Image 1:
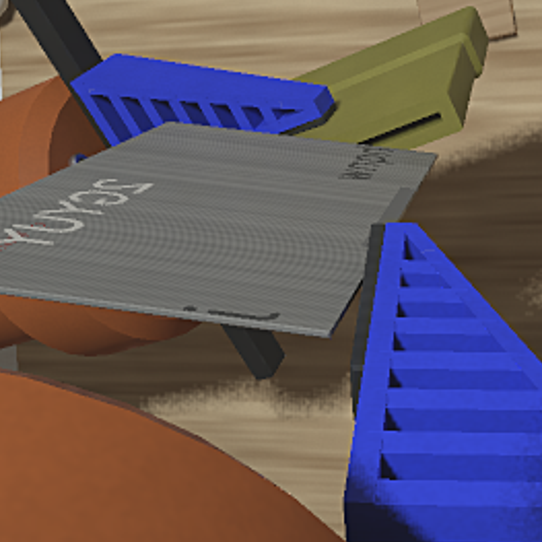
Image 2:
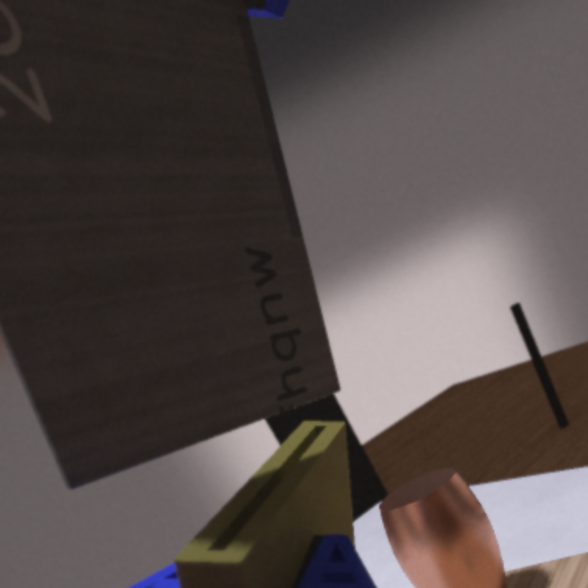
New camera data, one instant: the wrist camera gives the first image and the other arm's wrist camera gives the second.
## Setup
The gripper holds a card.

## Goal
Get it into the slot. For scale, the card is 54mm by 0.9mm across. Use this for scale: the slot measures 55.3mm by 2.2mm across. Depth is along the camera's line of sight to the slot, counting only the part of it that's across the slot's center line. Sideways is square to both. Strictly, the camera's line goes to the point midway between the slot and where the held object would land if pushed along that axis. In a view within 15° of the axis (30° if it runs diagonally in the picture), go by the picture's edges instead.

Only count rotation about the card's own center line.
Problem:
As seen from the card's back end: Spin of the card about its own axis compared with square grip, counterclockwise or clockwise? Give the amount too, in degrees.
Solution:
Clockwise, 4.3 deg
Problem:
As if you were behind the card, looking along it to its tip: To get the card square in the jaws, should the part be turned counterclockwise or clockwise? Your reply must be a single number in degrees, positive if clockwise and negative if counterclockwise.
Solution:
-4.3
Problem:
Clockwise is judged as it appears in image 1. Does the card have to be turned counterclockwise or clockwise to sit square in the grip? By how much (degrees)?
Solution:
Counterclockwise, 4.3 deg
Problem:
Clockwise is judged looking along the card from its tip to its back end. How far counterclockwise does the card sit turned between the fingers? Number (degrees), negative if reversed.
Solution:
4.3
